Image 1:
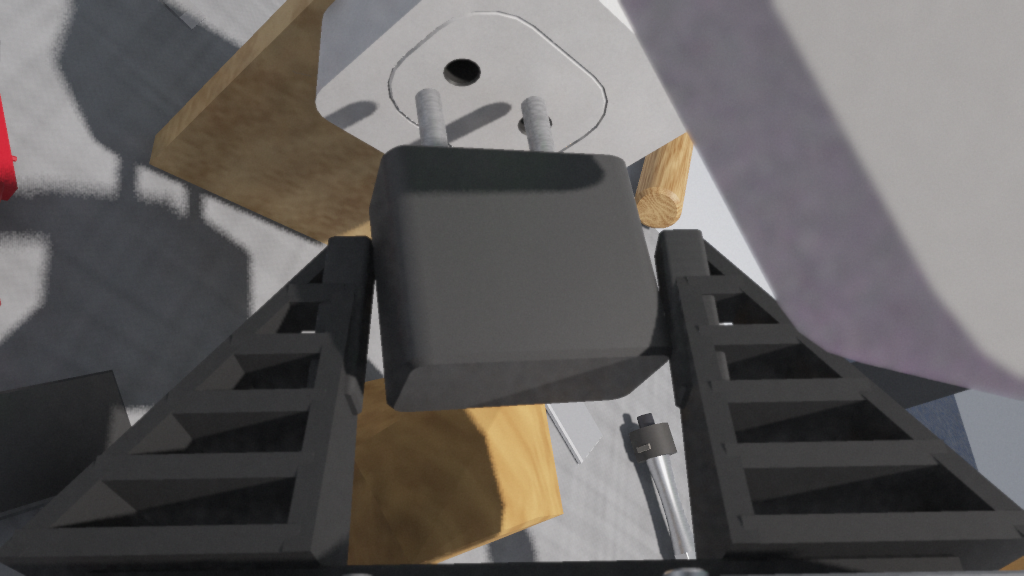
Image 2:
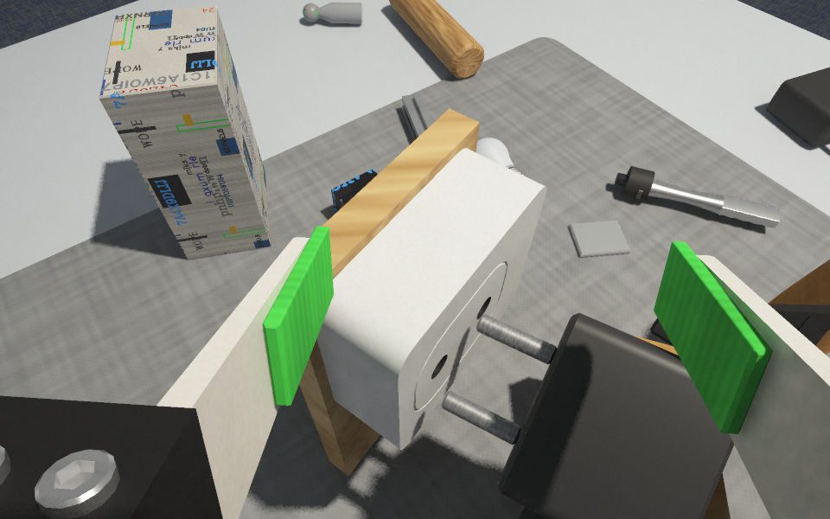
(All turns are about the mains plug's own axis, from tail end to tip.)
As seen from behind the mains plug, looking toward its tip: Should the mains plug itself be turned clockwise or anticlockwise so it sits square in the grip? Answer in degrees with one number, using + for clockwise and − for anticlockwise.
-17

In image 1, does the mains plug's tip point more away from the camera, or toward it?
Away
